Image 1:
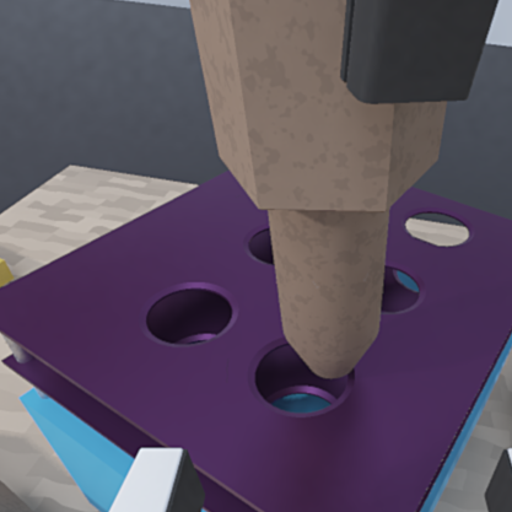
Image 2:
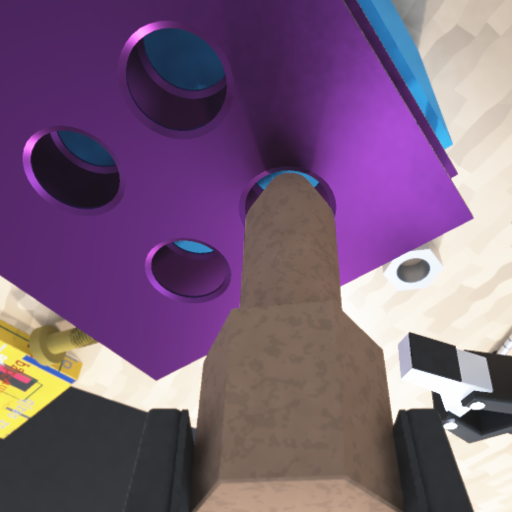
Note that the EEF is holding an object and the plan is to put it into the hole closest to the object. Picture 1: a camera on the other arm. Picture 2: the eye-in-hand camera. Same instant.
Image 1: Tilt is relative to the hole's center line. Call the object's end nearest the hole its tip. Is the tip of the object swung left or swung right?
It's swung right.
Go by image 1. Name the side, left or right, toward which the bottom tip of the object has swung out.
right
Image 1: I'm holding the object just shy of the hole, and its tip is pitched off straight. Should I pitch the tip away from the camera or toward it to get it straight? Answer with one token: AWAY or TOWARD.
TOWARD
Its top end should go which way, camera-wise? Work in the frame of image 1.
Away from the camera.
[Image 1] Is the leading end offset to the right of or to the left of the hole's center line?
Right
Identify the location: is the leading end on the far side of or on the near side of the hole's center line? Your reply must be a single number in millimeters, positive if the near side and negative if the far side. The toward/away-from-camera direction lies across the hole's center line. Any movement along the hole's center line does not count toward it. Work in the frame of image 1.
-2.6
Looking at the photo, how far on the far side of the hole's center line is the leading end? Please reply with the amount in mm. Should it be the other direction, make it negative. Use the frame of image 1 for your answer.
2.6
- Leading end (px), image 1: [331, 359]
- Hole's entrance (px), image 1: [301, 372]
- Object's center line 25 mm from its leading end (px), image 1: [330, 296]
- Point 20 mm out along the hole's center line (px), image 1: [302, 322]
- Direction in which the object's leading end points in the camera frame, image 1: [0.00, 0.69, 0.72]
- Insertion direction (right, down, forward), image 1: [-0.06, 0.72, 0.69]
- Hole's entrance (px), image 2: [287, 210]
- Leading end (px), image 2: [289, 191]
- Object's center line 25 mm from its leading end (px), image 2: [290, 248]
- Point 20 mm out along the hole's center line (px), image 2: [286, 250]
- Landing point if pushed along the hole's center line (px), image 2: [289, 185]
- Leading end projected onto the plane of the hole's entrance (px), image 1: [331, 367]
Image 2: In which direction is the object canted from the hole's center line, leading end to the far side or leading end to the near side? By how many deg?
4° to the near side
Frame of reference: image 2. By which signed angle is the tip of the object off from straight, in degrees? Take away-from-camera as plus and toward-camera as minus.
-4°
